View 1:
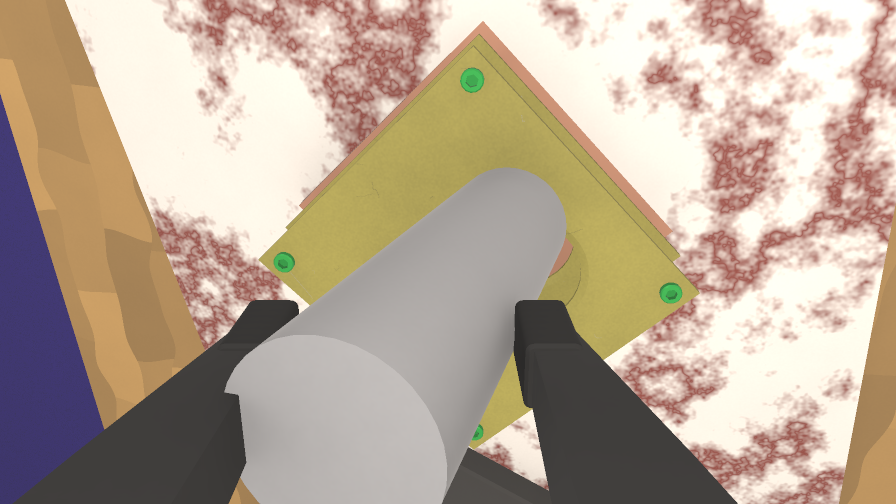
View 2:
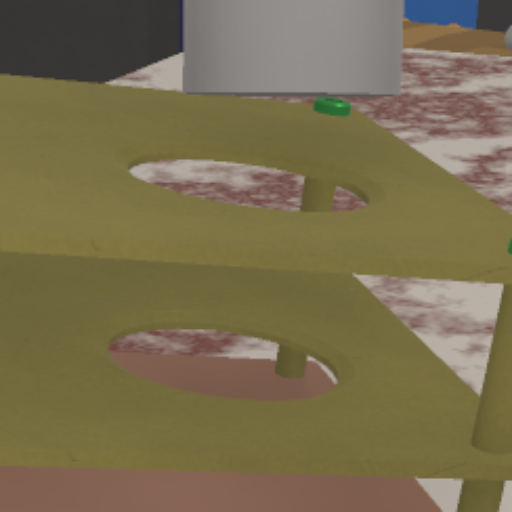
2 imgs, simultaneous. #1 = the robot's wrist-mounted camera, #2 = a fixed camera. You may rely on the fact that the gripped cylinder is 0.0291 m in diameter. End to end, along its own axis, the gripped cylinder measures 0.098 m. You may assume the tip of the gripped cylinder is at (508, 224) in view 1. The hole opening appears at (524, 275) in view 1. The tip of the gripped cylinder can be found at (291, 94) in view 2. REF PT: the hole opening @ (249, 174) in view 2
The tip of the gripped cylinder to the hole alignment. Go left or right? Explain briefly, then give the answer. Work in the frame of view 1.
Tip at (508, 224), hole at (524, 275)
Gap along the axis ≈ 7.5 mm
Pushed straight in, it lands at (508, 213)
Its miss has a component of 16.3 px left
Scale that way ≈ 3.76 px/mm
Offset = 16.3 / 3.76 = 4.3 mm
Answer: right
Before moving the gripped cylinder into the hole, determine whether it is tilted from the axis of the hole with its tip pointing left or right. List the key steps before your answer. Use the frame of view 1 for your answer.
Tip at (508, 224)
50 mm back along its center line: (449, 297)
If it were straight, that would be at (503, 328)
The difference has a component of 54.0 px left
At about 5.46 px/mm, that's 54.0 / 5.46 = 9.9 mm
Its back end leans asin(9.9 / 50) = 11° that way, so its tip points right
Answer: right
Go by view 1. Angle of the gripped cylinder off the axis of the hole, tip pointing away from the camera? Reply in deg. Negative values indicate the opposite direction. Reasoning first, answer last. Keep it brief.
Tip at (508, 224)
50 mm back along its center line: (449, 297)
If it were straight, that would be at (503, 328)
The difference has a component of 25.8 px toward the camera
At about 4.76 px/mm, that's 25.8 / 4.76 = 5.4 mm
Its back end leans asin(5.4 / 50) = 6° that way, so its tip points away from the camera
Answer: 6
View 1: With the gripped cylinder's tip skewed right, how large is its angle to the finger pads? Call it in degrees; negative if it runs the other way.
17
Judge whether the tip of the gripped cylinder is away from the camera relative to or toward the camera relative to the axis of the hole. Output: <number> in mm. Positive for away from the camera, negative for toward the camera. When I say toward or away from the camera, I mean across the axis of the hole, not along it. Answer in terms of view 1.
-18.0
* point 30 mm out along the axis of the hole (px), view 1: (525, 333)
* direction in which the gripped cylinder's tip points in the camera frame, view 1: [0.30, -0.30, 0.91]
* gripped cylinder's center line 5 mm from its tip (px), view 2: (292, 56)
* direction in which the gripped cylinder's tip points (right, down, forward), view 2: [-0.01, 0.98, 0.22]
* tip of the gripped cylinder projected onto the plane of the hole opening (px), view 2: (283, 150)
